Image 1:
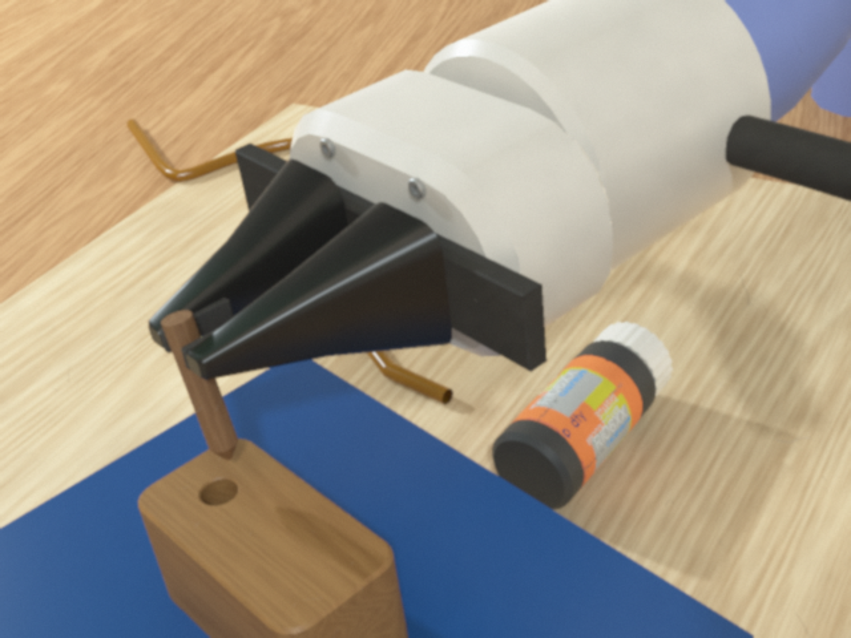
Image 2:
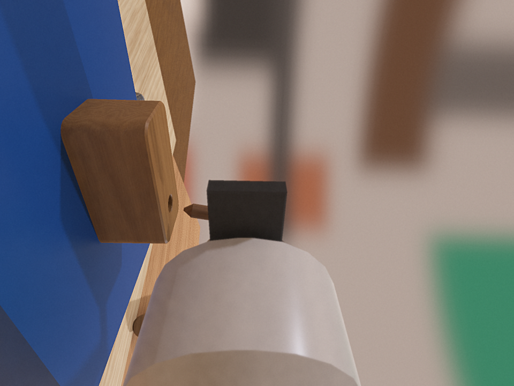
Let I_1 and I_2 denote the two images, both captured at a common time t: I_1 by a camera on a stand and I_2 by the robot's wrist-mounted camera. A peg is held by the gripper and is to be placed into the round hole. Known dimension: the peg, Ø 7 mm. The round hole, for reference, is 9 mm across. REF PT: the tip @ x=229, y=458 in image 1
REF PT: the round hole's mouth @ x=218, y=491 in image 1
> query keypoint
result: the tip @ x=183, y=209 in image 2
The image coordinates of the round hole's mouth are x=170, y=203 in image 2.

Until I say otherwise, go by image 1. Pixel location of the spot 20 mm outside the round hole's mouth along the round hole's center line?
x=200, y=426
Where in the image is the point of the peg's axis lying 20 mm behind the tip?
x=202, y=386
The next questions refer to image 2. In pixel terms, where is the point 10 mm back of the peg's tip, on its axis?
x=204, y=212
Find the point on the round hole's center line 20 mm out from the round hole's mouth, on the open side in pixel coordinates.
x=210, y=204
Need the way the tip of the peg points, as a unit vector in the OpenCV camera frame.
[-0.98, -0.17, -0.14]
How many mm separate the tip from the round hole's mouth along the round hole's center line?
7 mm
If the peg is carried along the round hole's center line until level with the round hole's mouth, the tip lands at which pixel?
x=168, y=208
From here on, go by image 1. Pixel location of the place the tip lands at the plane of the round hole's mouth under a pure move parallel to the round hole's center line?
x=235, y=481
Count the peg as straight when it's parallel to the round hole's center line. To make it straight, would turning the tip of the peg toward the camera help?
No
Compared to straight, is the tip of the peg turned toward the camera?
Yes
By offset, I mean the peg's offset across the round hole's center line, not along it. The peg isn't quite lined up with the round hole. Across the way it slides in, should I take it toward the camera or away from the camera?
toward
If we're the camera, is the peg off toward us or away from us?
away from us
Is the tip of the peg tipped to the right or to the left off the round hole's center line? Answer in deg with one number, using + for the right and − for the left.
4
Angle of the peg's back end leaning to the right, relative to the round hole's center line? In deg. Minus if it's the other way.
-4
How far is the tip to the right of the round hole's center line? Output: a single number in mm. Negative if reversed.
4
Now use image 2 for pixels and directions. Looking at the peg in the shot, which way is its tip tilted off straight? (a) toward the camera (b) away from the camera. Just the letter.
a
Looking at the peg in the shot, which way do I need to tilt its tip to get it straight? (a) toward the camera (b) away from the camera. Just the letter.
b
